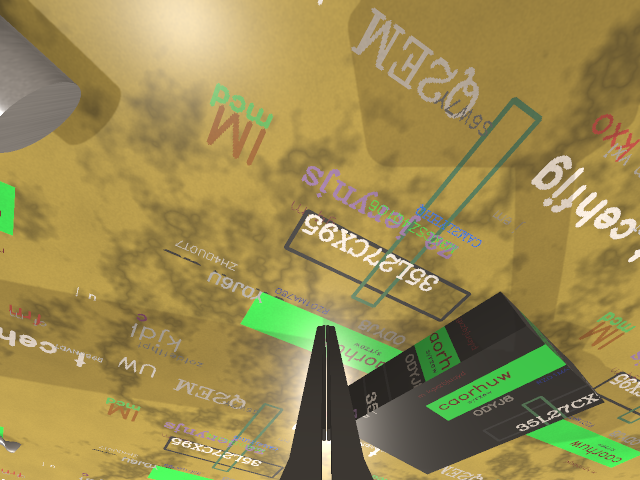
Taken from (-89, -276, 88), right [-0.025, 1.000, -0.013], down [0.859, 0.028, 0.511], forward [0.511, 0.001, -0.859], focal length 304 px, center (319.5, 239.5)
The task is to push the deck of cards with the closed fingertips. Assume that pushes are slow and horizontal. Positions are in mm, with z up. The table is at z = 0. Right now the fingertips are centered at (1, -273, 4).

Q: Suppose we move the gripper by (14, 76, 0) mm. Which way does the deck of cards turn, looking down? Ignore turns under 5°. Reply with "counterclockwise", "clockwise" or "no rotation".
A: clockwise

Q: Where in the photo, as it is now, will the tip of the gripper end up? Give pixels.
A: (508, 360)

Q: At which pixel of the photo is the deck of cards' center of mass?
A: (458, 396)
